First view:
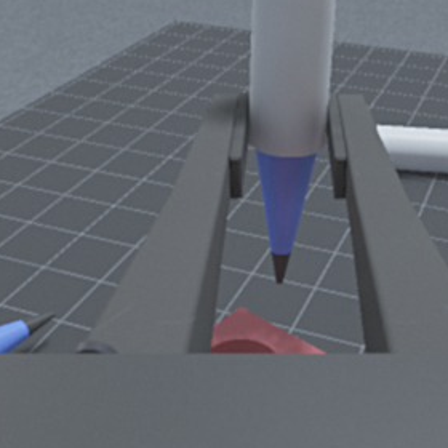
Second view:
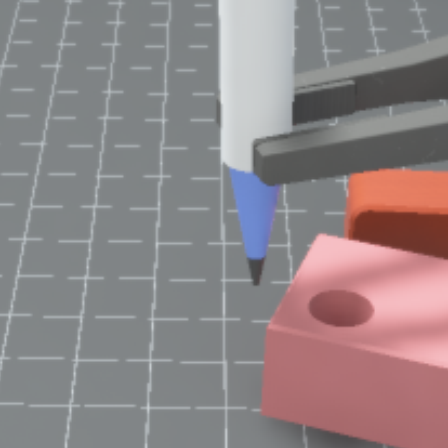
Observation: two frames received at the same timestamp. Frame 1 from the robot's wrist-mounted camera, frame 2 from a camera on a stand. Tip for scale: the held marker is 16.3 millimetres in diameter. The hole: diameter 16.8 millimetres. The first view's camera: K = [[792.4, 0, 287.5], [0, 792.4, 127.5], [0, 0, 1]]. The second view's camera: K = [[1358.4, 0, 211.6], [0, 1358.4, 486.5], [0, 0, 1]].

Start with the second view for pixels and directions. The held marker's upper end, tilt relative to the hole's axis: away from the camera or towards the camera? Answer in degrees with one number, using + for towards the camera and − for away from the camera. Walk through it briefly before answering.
If it were straight, the held marker would be seen about 57° from end-on
It's seen about 58° from end-on
Its upper end leans 58 - 57 = 1° away from the camera, so its bottom points towards the camera
Answer: -1

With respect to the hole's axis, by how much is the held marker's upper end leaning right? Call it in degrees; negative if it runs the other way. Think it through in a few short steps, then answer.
Bottom at (255, 284)
50 mm back along its center line: (257, 96)
If it were straight, that would be at (266, 98)
The difference has a component of 9.7 px left
At about 4.39 px/mm, that's 9.7 / 4.39 = 2.2 mm
Its upper end leans asin(2.2 / 50) = 3° that way, so its bottom points right
Answer: -3
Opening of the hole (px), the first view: (240, 365)
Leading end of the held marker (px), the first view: (279, 282)
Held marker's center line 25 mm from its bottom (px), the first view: (284, 184)
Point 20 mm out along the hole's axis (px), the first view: (239, 285)
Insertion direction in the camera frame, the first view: [-0.02, 0.91, 0.41]
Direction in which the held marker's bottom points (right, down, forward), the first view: [-0.05, 0.92, 0.38]
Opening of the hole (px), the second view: (341, 308)
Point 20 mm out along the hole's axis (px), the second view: (348, 240)
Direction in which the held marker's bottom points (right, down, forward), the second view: [0.02, 0.76, 0.65]
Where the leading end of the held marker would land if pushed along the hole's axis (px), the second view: (254, 305)
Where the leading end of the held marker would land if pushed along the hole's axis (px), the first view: (279, 305)

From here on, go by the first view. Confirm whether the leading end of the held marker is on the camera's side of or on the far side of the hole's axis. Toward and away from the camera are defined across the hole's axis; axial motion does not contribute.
Far side

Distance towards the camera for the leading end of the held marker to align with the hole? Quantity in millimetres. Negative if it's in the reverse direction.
20.3
